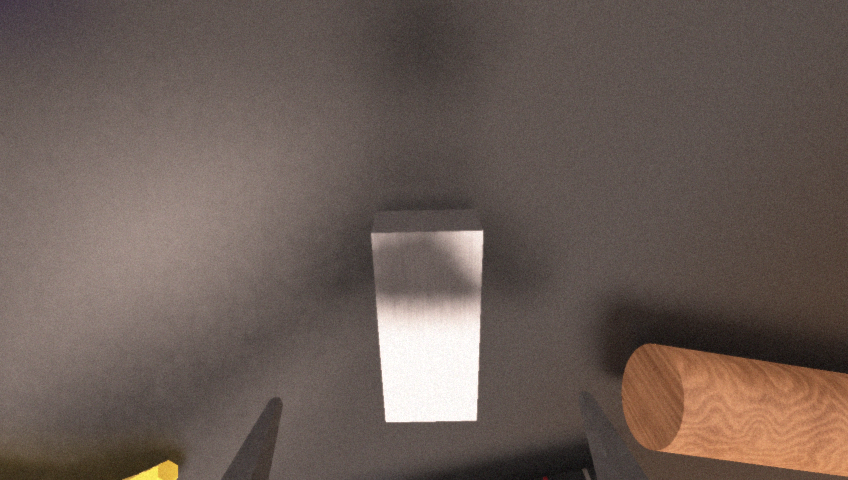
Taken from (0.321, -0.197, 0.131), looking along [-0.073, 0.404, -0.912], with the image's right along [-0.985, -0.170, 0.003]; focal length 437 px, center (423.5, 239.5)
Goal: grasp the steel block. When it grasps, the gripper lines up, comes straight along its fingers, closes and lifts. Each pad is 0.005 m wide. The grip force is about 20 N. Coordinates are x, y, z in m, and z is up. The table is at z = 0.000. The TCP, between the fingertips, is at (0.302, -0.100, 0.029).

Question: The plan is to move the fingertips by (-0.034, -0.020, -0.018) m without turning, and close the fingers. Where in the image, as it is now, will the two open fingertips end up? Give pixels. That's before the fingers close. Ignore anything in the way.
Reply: (402, 329) and (679, 324)

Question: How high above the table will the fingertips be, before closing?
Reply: 0.012 m

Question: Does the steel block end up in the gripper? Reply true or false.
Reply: false

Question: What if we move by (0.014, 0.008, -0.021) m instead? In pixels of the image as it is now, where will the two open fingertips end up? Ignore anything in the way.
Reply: (258, 369) and (515, 364)

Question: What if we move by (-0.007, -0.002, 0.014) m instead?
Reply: (292, 437) and (624, 430)
